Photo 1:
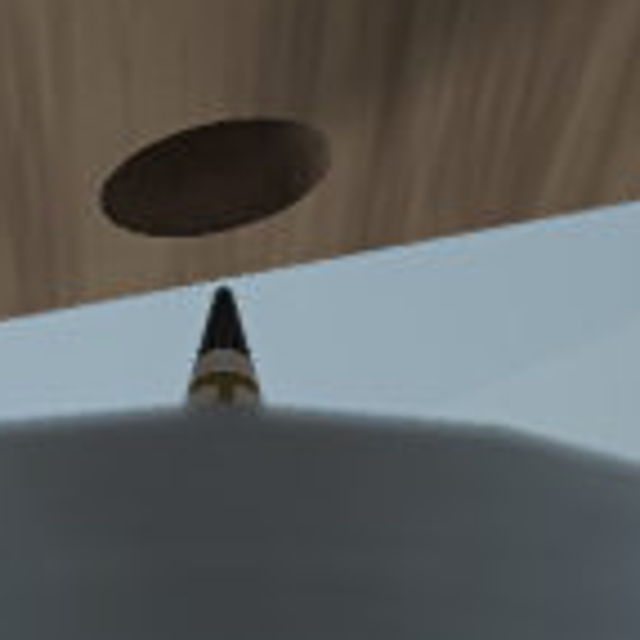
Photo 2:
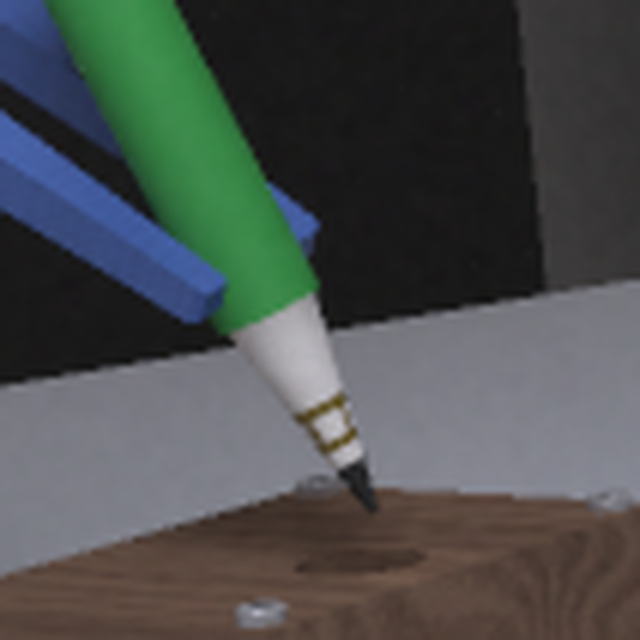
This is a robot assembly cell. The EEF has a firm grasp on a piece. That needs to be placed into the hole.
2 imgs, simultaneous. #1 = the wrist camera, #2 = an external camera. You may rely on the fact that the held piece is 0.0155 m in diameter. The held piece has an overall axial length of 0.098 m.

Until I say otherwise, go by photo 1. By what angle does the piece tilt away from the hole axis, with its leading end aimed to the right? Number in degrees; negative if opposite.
10

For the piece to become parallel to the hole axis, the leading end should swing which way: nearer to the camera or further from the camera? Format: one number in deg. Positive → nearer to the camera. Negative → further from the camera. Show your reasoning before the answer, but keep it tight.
If it were straight, the piece would be seen about 66° from end-on
It's seen about 48° from end-on
Its rear end leans 66 - 48 = 18° nearer to the camera, so its leading end points further from the camera
Answer: 18

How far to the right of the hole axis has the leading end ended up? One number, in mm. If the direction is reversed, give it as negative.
-1.5

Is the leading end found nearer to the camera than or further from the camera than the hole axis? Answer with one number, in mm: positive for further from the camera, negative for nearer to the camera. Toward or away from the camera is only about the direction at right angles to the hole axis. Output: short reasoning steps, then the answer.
Photo 1: leading end at (223, 293), hole at (216, 179)
Photo 2: leading end at (374, 511), hole at (360, 562)
Let g be the gap along the axis, d the offset away from photo 1's camera, and s the offset to the right in photo 1
s ≈ -1.5 mm
In photo 1 it looks 8.7 mm out along the axis: 0.89 g + 0.46 d = 8.7
In photo 2 it looks 2.7 mm across the axis (right is positive): 0.82 d + 0.57 s = 2.7
Solving: g = 7.5 mm, d = 4.3 mm
Answer: 4.3
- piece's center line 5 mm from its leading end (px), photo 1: (223, 342)
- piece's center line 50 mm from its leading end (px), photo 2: (201, 180)
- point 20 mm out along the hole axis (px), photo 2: (343, 419)
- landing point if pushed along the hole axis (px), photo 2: (380, 565)
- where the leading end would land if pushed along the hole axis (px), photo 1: (203, 208)

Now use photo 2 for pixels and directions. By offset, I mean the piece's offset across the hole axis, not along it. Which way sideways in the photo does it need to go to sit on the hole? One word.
left

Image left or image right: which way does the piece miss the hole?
Image right
